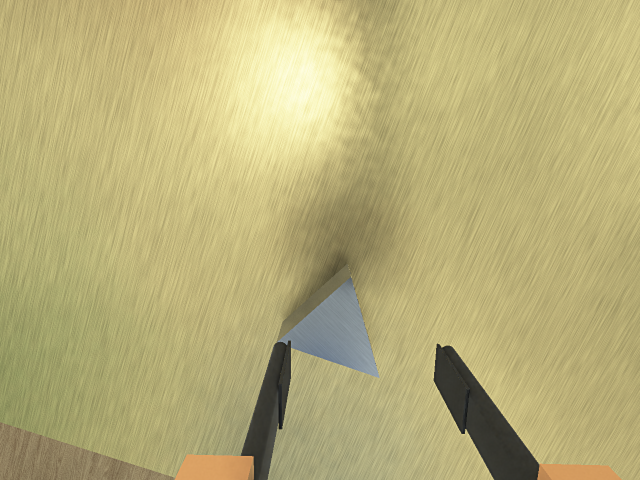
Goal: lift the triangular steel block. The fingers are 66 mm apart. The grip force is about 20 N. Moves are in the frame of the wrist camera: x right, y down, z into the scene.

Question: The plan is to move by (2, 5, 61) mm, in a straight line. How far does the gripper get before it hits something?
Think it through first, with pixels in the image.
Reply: Path of the gripper's tip: (362, 360) to (354, 336)
Height above the table: 79 mm to 20 mm
After 51 mm, a finger hits the triangular steel block at (298, 350).
Answer: About 51 mm

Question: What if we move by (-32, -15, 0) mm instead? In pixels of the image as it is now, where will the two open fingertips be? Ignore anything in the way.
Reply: (222, 326) and (365, 329)

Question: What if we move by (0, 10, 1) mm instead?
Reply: (291, 380) and (434, 384)

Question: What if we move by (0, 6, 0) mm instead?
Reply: (290, 371) and (434, 374)

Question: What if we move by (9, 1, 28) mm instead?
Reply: (311, 343) and (434, 345)

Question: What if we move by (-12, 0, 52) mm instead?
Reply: (279, 329) and (387, 332)

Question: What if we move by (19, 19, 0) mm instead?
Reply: (333, 400) and (477, 403)

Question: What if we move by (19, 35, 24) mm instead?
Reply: (330, 410) and (455, 413)

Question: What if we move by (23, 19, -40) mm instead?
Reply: (347, 454) and (539, 459)
